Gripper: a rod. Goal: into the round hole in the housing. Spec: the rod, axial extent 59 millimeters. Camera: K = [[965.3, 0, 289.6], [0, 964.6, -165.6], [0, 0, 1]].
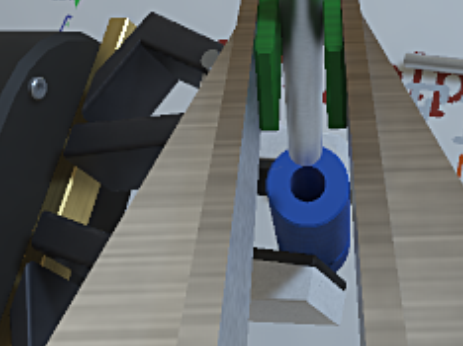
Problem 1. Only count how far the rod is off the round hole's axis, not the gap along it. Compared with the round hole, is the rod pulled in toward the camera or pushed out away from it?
Pushed out
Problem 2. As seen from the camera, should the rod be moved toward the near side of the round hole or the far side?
near
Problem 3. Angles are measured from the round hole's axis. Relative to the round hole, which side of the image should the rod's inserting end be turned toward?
Right
